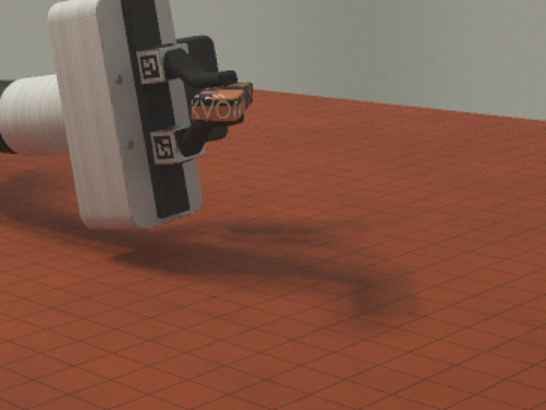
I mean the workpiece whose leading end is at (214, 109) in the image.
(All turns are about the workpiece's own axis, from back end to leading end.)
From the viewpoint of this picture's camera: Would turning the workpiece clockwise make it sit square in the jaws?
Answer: No
